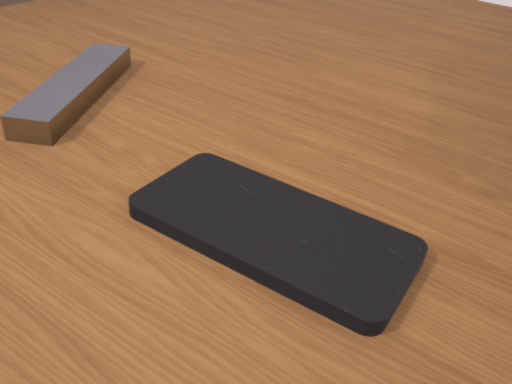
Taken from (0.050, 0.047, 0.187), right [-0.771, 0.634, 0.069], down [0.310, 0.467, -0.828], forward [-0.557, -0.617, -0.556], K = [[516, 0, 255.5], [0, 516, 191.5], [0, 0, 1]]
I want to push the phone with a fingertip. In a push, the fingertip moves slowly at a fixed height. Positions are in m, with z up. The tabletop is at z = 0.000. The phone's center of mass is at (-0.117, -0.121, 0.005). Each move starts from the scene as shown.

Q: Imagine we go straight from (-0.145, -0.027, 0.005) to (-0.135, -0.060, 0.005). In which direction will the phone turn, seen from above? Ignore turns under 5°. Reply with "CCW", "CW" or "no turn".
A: no turn

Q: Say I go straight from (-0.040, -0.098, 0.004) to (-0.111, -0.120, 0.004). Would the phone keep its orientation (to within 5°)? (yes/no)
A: yes

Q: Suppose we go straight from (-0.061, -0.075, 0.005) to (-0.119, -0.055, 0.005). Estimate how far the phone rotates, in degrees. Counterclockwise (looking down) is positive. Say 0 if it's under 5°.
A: 17

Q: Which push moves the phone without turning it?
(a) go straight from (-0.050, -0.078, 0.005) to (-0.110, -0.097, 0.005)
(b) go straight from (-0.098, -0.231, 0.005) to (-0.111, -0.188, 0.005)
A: (b)

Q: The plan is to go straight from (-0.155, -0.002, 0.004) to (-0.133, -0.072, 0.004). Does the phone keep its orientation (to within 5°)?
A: Yes

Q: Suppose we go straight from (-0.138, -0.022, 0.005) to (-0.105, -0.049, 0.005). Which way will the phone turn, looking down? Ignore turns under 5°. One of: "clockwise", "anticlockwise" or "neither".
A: clockwise

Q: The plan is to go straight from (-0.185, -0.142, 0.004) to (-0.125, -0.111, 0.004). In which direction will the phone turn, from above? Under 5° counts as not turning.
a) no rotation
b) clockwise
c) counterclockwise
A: b

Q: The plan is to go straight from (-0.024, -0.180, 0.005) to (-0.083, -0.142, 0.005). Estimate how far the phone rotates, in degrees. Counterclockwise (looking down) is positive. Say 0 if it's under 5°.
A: -11

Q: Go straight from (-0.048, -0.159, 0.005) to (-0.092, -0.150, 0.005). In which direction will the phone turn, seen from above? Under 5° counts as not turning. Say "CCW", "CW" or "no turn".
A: CW

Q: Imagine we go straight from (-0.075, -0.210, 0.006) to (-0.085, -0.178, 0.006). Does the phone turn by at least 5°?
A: No
